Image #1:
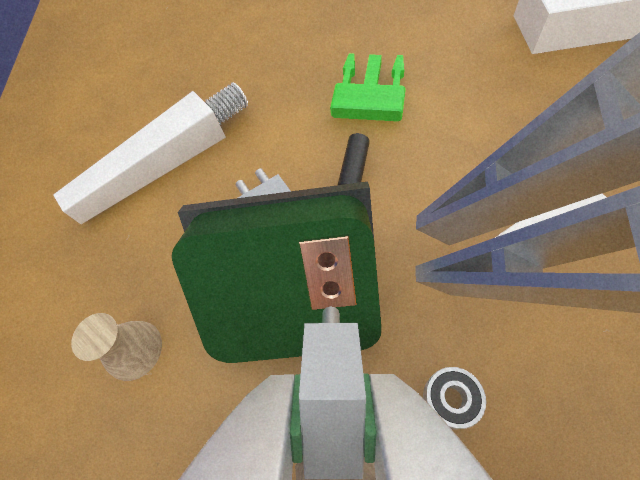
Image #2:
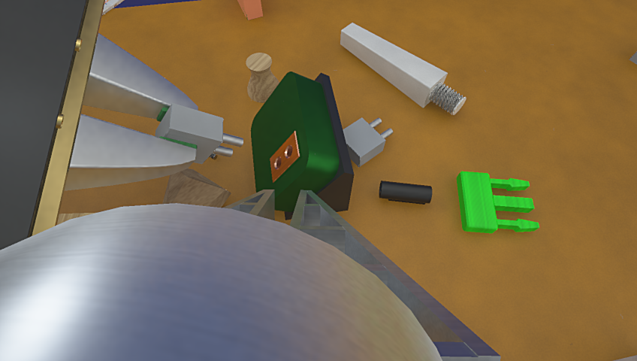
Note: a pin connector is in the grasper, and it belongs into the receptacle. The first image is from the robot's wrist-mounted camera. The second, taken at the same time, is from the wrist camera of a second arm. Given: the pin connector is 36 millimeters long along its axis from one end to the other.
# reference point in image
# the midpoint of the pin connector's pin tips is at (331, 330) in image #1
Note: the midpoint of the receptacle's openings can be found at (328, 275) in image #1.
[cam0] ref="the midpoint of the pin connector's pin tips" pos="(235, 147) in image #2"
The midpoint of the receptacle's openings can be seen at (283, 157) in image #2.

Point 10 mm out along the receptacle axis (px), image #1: (329, 292)
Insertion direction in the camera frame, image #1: [0.01, -0.47, 0.88]
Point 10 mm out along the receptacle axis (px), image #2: (267, 153)
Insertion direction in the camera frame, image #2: [0.80, 0.16, 0.58]
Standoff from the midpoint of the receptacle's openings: 28 mm
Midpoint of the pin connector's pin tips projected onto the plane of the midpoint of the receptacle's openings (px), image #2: (282, 158)
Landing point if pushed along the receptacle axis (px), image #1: (329, 277)
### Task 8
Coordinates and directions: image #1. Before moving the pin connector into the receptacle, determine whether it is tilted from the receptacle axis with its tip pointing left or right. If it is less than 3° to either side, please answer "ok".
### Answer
ok
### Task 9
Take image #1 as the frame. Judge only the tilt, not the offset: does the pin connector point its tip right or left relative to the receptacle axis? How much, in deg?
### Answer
0°
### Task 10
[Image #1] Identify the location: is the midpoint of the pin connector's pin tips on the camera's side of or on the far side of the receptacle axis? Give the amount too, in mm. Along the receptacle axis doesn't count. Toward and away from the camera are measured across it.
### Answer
Far side, 1 mm
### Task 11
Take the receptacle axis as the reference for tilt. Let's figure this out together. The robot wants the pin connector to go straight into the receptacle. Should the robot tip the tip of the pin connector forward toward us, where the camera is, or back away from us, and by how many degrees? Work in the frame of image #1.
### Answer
Forward toward us, 2 degrees.
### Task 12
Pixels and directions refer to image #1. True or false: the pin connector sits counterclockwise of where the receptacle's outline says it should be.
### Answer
False.
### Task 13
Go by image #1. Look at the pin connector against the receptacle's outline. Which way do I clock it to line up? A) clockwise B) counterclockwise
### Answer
B
